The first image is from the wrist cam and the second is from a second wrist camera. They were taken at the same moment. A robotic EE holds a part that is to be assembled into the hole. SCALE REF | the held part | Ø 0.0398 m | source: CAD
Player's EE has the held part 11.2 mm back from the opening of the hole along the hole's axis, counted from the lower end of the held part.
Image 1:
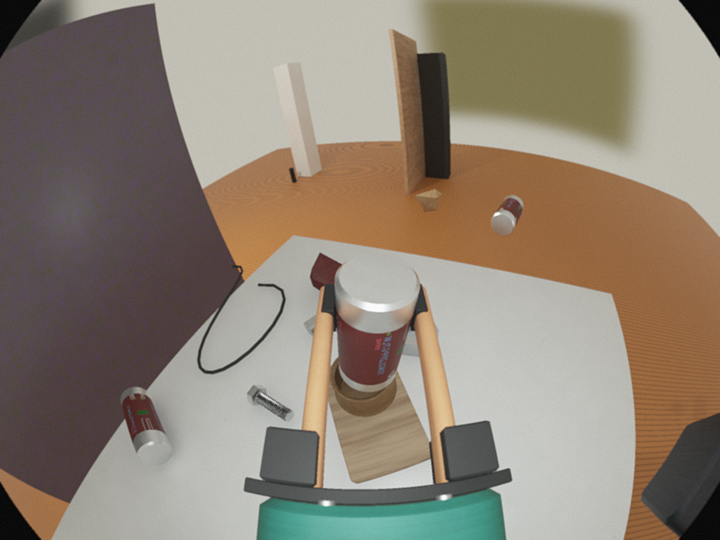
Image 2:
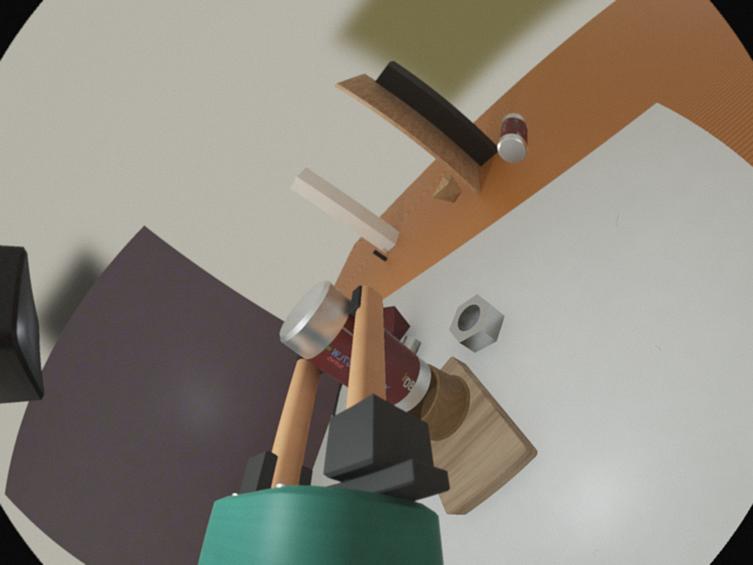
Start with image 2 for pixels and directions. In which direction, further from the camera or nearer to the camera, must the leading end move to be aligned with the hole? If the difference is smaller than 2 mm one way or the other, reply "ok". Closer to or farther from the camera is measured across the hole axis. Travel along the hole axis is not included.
further
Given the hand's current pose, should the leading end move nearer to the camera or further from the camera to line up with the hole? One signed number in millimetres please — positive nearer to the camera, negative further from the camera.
-6.1
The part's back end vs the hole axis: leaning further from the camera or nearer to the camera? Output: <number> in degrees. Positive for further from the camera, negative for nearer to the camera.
-6.5
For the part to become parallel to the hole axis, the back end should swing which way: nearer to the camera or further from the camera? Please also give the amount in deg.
further, 6.5°
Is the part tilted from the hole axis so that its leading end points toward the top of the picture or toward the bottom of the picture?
down
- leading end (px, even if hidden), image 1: (367, 367)
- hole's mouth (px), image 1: (360, 372)
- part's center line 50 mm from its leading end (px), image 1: (372, 323)
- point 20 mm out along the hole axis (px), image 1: (357, 358)
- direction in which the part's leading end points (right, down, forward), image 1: [-0.03, 0.77, 0.63]
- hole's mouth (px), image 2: (413, 394)
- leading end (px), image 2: (407, 387)
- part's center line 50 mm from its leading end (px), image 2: (349, 345)
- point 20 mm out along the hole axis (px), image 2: (390, 384)
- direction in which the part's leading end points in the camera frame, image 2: [0.69, 0.64, 0.35]
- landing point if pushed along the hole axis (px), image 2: (420, 393)
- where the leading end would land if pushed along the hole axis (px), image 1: (369, 374)
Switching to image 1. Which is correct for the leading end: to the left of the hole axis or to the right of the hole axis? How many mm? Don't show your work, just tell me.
right, 5.6 mm
